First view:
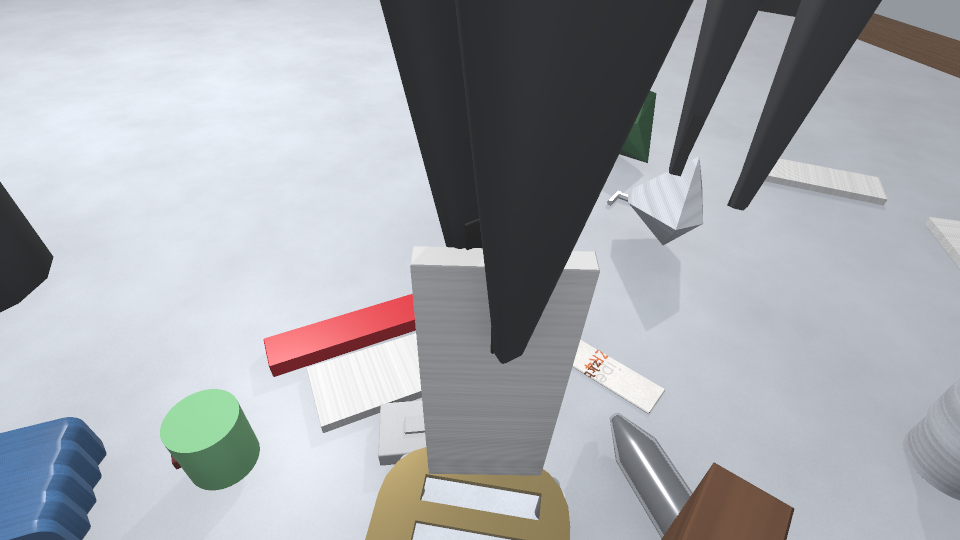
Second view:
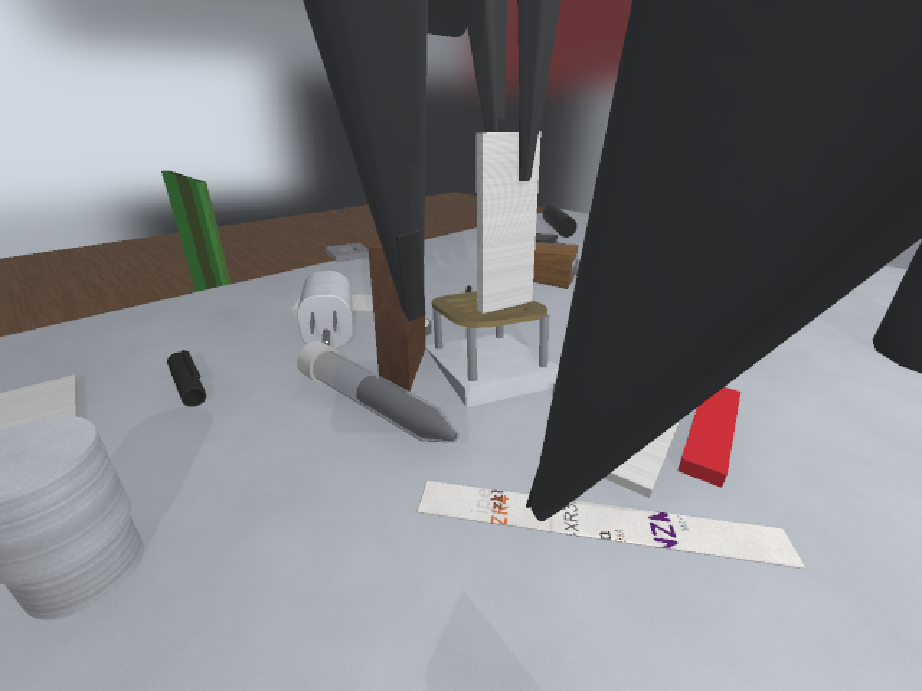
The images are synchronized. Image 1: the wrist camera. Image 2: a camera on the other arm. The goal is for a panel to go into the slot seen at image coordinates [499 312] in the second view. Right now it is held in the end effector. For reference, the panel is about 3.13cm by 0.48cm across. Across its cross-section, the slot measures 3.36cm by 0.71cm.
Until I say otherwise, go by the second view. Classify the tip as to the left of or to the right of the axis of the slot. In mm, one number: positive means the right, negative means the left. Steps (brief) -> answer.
Tip at x=505, y=306, slot at x=499, y=312
Gap along the axis ≈ 5.1 mm
Pushed straight in, it lands at x=505, y=315
Its miss has a component of 5.7 px to the right
Scale that way ≈ 1.91 px/mm
Offset = 5.7 / 1.91 = 3.0 mm
Answer: 3.0
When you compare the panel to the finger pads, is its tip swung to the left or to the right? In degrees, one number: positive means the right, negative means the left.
-4
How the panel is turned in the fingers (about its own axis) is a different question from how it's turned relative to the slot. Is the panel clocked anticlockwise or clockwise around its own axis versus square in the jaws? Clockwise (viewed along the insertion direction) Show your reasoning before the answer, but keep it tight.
Across its tip, its midline runs from x=479, y=312 to x=529, y=300
Square in the fingers, that would run from x=491, y=316 to x=517, y=297
So it's rolled about 29° clockwise
Answer: Clockwise
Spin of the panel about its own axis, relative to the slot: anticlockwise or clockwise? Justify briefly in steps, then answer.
Across its tip, its midline runs from x=479, y=312 to x=529, y=300
Matched to the slot, that would run from x=477, y=311 to x=531, y=301
So it's rolled about 9° anticlockwise
Answer: Anticlockwise
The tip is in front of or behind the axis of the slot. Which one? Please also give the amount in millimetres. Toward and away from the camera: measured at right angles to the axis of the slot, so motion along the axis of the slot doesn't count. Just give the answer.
In front, 6.0 mm
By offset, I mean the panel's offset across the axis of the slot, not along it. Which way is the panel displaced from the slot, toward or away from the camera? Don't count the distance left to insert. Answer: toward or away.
toward
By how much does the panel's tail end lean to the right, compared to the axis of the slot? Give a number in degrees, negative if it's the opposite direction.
1
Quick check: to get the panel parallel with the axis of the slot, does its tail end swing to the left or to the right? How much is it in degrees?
Left, 1 deg
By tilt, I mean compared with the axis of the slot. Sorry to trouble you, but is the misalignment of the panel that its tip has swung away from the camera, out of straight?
Yes
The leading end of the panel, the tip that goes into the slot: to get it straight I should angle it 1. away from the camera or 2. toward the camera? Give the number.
2
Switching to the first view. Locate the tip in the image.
x=484, y=466
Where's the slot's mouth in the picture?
x=480, y=496
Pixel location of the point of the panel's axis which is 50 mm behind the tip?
x=494, y=363
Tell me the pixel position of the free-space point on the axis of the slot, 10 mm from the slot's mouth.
x=480, y=485
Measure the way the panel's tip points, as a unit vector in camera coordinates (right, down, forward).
[-0.04, 0.71, 0.71]
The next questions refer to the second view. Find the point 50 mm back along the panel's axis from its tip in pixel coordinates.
x=507, y=205
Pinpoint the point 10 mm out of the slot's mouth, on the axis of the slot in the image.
x=499, y=294
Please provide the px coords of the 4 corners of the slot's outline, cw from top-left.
x=468, y=315, x=524, y=307, x=530, y=310, x=473, y=318
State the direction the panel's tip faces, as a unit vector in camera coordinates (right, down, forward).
[0.02, 0.90, 0.43]
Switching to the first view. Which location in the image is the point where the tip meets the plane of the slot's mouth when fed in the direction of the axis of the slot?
x=484, y=472
